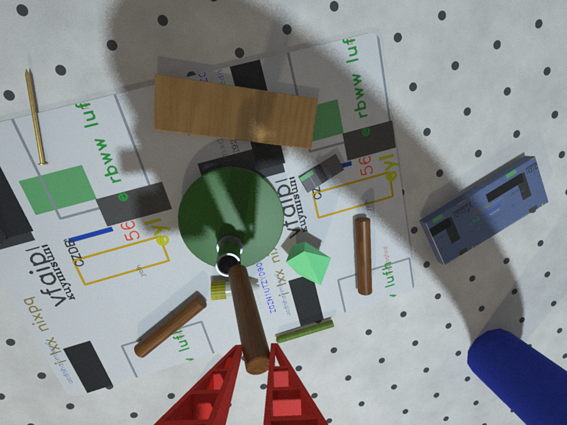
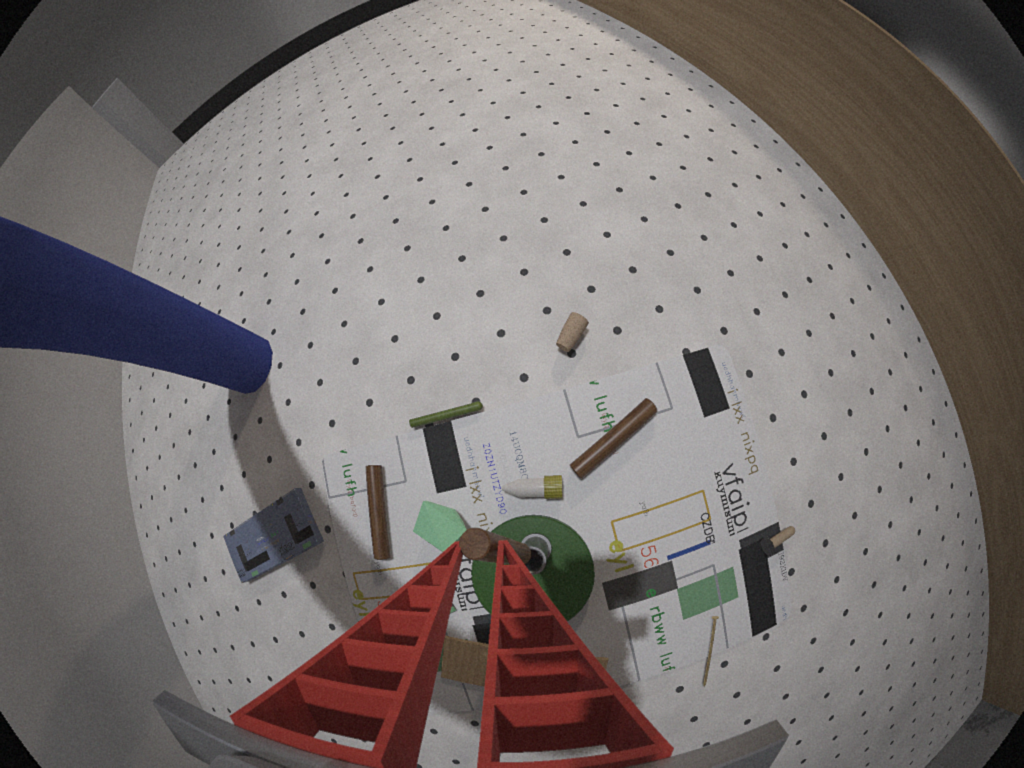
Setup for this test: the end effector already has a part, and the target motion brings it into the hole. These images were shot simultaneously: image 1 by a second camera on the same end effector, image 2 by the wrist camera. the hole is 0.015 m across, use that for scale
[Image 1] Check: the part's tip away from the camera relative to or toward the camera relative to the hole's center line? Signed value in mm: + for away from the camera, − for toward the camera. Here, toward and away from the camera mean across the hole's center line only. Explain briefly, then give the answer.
Image 1: tip at [237, 271], hole at [228, 265]
Image 2: tip at [520, 554], hole at [531, 560]
Let g be the gap along the axis, d the offset away from image 1's camera, and s the offset to the right in image 1
s ≈ 7.3 mm
In image 1 it looks 4.5 mm out along the axis: 0.39 g + 0.92 d - 0.04 s = 4.5
In image 2 it looks -1.8 mm out along the axis: 0.24 g - 0.94 d + 0.23 s = -1.8
Solving: g = 2.2 mm, d = 4.3 mm
Answer: 4.3
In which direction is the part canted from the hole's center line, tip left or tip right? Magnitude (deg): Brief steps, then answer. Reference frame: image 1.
Tip at [237, 271]
50 mm back along its center line: [249, 322]
If it were straight, that would be at [236, 306]
The difference has a component of 13.7 px right
At about 1.65 px/mm, that's 13.7 / 1.65 = 8.3 mm
Its tail end leans asin(8.3 / 50) = 10° that way, so its tip points left
Answer: Left, 10°
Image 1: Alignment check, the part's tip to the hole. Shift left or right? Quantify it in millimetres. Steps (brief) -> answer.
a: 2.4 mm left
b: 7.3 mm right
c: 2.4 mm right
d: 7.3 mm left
Tip at [237, 271], hole at [228, 265]
Gap along the axis ≈ 2.1 mm
Pushed straight in, it lands at [237, 270]
Its miss has a component of 9.6 px right
Scale that way ≈ 1.32 px/mm
Offset = 9.6 / 1.32 = 7.3 mm
Answer: d
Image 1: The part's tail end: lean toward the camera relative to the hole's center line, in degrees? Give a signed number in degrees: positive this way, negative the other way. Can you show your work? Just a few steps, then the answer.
Tip at [237, 271]
50 mm back along its center line: [249, 322]
If it were straight, that would be at [236, 306]
The difference has a component of 17.9 px away from the camera
At about 1.47 px/mm, that's 17.9 / 1.47 = 12.2 mm
Its tail end leans asin(12.2 / 50) = 14° that way, so its tip points toward the camera
Answer: -14
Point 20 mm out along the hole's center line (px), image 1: [227, 276]
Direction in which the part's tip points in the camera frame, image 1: [-0.28, -0.47, 0.84]
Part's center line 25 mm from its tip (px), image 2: [509, 551]
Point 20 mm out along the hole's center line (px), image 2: [528, 568]
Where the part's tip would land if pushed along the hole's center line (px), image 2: [520, 553]
